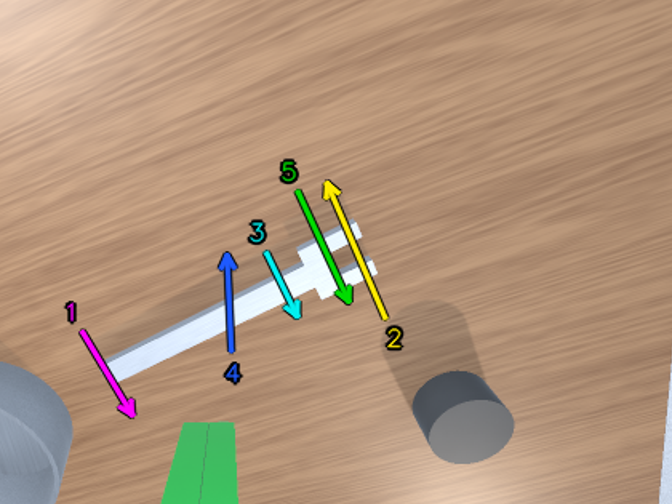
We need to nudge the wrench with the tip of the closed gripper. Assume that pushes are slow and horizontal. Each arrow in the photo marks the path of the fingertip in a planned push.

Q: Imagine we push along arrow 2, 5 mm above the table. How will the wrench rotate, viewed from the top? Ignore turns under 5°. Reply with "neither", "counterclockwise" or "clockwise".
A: counterclockwise
